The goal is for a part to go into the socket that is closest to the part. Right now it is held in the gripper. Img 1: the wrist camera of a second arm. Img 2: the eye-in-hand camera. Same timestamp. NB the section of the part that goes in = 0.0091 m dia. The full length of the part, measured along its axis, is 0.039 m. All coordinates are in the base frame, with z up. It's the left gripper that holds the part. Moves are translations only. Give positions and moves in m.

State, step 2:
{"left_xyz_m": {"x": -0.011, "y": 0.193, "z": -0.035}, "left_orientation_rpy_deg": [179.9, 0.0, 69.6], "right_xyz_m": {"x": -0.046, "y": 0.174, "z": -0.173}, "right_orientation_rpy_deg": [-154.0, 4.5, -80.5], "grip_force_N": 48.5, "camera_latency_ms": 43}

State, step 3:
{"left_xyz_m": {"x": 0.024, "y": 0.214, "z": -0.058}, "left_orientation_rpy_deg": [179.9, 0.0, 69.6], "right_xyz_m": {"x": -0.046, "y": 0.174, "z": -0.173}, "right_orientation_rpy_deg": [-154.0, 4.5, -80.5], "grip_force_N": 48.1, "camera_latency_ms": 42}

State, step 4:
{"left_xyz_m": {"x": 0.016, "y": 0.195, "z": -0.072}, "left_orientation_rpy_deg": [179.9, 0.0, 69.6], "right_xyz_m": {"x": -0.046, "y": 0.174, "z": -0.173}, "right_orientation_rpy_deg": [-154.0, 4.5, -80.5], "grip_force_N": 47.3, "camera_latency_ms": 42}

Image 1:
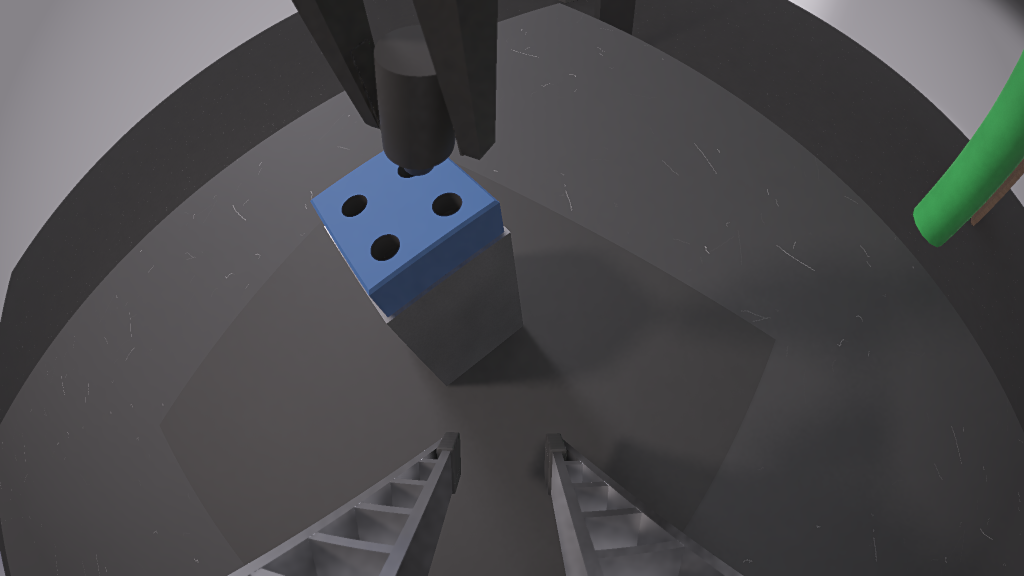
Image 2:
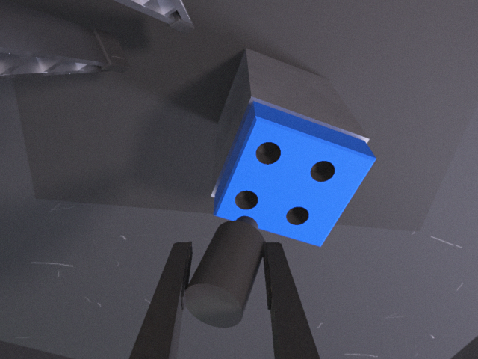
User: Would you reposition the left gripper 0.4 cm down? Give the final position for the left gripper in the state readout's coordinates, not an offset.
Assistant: {"x": 0.016, "y": 0.195, "z": -0.076}

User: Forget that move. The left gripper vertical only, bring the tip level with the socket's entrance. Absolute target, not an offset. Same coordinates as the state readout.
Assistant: {"x": 0.016, "y": 0.195, "z": -0.097}

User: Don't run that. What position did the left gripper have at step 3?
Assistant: {"x": 0.024, "y": 0.214, "z": -0.058}
